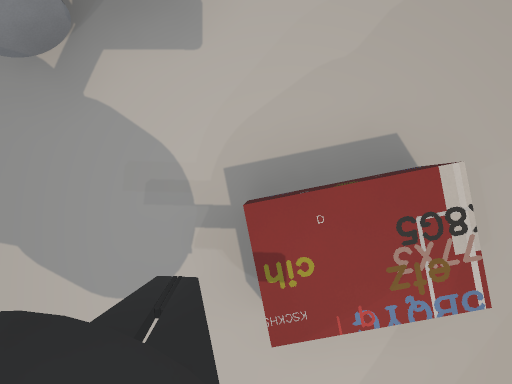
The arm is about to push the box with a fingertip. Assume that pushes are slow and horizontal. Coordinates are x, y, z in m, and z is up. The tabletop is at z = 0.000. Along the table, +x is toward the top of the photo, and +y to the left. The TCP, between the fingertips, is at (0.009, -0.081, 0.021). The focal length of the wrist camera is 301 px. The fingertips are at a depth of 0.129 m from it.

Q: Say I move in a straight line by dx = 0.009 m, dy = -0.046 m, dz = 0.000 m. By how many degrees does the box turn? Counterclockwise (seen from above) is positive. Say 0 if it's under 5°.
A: 0
